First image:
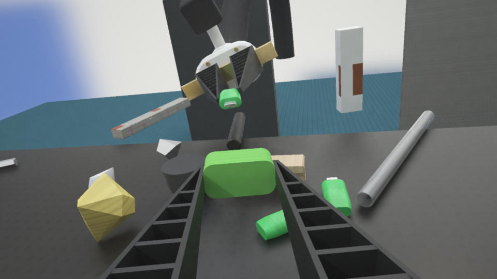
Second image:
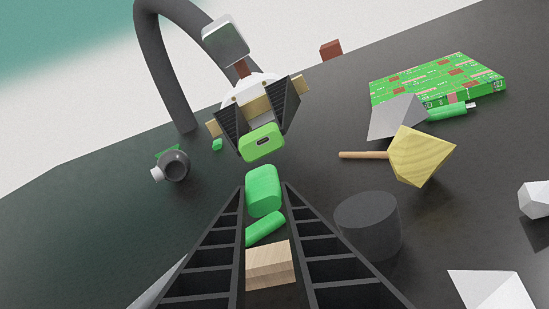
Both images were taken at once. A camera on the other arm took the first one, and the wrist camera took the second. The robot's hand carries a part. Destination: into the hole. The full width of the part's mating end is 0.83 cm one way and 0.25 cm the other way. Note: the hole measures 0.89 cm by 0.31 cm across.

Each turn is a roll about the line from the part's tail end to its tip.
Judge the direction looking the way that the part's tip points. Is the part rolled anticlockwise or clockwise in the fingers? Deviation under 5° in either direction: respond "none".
anticlockwise
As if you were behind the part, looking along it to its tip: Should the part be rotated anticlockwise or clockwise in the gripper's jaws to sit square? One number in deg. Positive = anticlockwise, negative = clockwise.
-18
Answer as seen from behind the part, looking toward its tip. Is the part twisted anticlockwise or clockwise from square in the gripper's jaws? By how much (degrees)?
18° anticlockwise
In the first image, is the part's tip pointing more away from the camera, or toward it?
toward
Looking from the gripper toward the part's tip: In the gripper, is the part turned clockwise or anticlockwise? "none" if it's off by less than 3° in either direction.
anticlockwise
